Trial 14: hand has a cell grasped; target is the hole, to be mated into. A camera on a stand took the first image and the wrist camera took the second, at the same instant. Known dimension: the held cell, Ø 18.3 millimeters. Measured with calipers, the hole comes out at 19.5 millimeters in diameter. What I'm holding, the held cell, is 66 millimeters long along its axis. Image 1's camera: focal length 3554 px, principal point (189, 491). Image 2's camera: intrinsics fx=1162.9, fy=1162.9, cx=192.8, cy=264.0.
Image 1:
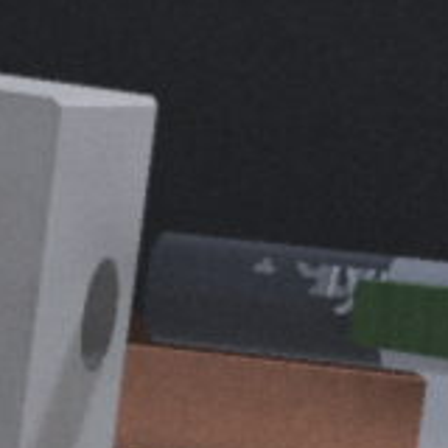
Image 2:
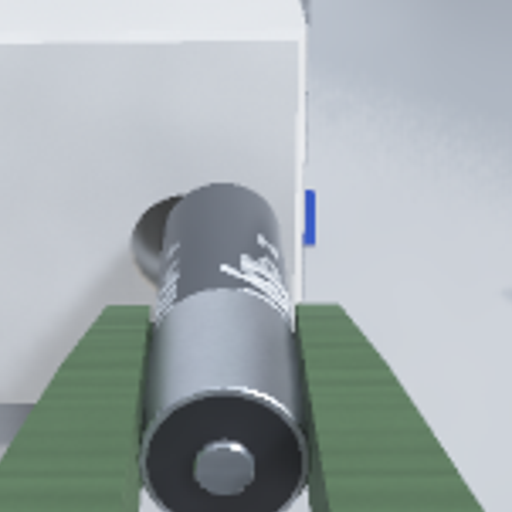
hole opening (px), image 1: (99, 315)
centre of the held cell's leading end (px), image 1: (158, 286)
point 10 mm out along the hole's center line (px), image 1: (157, 324)
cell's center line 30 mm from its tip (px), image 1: (333, 306)
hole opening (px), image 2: (188, 249)
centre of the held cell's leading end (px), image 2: (222, 237)
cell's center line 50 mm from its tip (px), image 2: (223, 394)
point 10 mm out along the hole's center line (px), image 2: (187, 276)
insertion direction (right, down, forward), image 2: [0.02, -0.43, 0.90]
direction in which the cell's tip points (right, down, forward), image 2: [0.02, -0.39, 0.92]
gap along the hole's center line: 8 mm
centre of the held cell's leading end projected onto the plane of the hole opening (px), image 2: (222, 217)
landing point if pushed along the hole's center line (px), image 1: (114, 279)

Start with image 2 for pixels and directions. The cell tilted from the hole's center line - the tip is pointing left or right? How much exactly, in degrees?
0°

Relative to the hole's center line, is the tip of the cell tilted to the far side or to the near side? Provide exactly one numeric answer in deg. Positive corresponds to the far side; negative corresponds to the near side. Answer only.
3

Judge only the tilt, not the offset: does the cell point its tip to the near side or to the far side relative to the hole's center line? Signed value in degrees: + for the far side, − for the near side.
3

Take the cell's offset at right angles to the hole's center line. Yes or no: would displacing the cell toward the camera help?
No

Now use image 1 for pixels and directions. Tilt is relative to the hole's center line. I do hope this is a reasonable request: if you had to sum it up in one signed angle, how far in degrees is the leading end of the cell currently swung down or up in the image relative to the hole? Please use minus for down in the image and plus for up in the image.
-3°

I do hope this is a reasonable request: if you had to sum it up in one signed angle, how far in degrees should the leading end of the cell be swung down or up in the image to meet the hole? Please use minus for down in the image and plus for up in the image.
+3°
